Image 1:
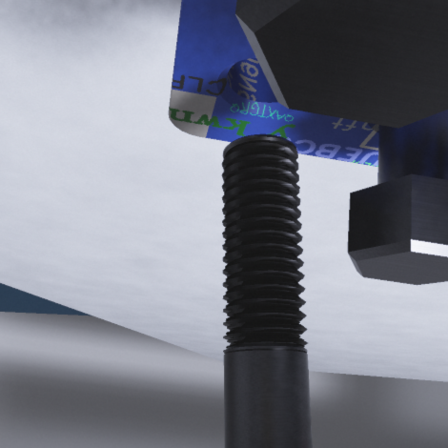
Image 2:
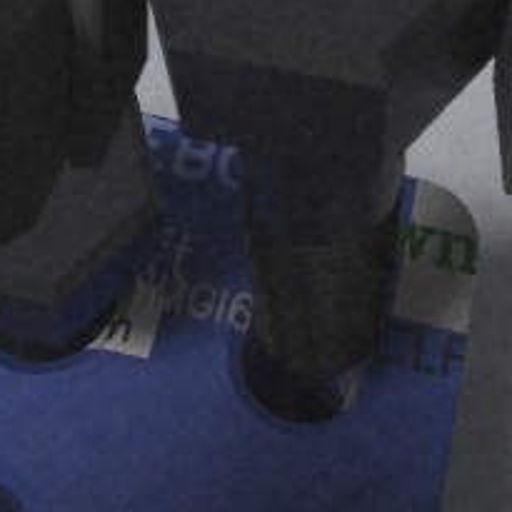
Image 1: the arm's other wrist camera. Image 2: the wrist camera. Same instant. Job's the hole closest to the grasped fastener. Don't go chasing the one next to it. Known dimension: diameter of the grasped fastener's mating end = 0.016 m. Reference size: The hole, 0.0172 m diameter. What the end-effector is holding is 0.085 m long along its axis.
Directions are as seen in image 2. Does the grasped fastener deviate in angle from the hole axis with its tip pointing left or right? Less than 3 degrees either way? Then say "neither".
right

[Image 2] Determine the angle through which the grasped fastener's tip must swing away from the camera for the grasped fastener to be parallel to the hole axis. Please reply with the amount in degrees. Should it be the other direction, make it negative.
-2

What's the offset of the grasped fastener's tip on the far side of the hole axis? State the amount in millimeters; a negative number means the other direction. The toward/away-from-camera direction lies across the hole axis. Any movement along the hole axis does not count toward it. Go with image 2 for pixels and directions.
-0.4
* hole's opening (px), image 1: [265, 88]
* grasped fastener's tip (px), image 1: [259, 151]
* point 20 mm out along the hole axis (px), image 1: [257, 173]
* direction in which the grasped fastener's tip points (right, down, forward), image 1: [0.00, -0.96, 0.28]
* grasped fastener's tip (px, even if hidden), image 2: [322, 312]
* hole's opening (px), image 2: [309, 348]
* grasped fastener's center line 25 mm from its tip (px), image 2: [322, 232]
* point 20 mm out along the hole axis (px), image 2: [327, 295]
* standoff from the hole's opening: 15.3 mm
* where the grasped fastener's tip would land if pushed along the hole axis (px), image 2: [309, 352]
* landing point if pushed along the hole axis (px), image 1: [265, 87]
